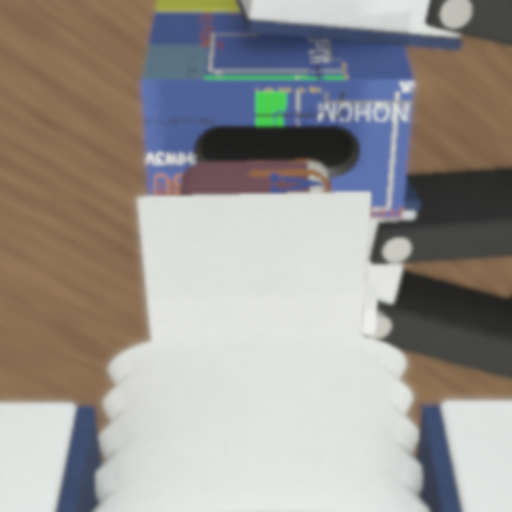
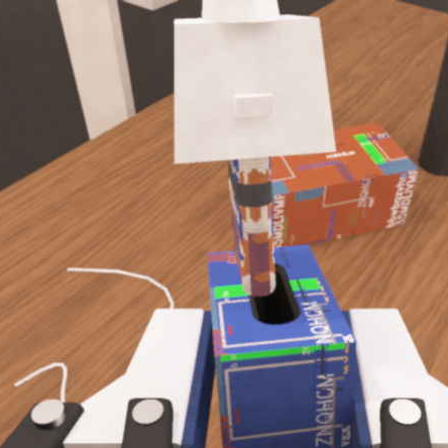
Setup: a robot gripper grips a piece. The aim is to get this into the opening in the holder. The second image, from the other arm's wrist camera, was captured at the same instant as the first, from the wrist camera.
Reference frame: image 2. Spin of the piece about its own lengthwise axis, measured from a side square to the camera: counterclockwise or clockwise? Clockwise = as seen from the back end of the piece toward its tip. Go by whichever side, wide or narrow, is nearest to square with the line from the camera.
counterclockwise
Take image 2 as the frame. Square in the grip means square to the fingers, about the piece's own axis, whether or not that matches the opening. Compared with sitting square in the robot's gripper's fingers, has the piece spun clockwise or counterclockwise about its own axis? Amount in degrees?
1.2 deg counterclockwise
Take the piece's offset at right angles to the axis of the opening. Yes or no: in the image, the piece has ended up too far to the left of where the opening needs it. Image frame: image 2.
Yes
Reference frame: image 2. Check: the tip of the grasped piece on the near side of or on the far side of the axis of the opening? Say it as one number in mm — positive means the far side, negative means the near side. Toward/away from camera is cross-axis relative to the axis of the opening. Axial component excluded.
+2.7
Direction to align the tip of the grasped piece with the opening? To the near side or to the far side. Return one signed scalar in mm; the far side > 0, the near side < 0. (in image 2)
-2.7
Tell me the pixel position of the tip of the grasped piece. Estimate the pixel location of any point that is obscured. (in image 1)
x=255, y=178
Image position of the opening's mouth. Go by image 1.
x=277, y=151
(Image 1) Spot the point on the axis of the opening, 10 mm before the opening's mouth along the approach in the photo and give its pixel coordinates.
x=278, y=186
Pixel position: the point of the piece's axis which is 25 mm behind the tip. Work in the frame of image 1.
x=256, y=279
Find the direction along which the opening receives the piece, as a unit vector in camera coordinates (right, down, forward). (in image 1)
[-0.02, -0.59, 0.81]
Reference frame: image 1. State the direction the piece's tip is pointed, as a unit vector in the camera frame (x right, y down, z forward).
[-0.02, -0.60, 0.80]
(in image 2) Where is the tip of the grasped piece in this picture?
x=253, y=269
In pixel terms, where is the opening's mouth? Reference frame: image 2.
x=270, y=290
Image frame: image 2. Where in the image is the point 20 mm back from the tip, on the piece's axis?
x=247, y=162
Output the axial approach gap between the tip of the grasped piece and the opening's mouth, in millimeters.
2.9
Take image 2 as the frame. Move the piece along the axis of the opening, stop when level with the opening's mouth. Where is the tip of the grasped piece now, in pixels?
x=254, y=283
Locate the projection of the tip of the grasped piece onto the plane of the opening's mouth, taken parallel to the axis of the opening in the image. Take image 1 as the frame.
x=255, y=168
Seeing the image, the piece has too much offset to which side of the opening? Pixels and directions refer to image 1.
The left
